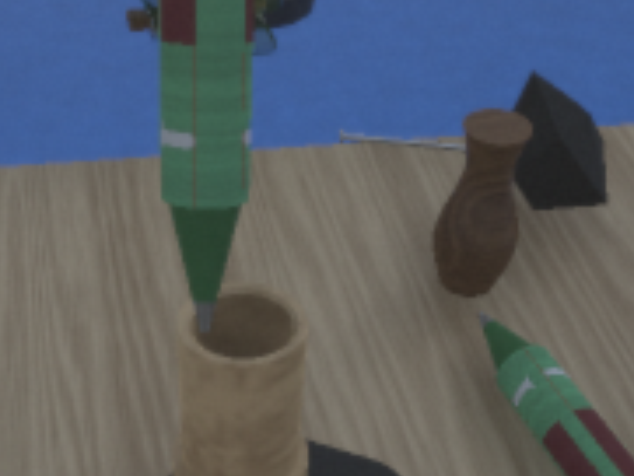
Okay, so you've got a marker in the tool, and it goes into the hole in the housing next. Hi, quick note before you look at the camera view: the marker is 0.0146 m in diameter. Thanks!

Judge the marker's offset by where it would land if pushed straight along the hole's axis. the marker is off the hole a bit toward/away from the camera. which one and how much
toward, 6.3 mm
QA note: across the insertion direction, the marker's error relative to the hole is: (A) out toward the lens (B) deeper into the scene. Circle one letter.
A
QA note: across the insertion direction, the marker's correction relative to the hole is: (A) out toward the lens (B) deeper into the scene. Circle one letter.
B
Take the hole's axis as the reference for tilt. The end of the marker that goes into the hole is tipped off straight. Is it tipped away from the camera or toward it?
toward
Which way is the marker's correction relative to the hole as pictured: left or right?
Right
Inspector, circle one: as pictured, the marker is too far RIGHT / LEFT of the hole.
Left
